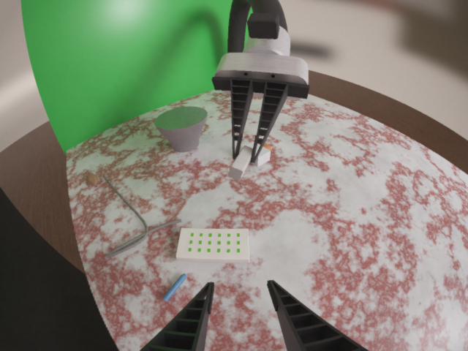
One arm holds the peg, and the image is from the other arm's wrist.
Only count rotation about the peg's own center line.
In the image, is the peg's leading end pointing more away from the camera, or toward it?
Toward

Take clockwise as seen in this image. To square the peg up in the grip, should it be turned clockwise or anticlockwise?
Anticlockwise
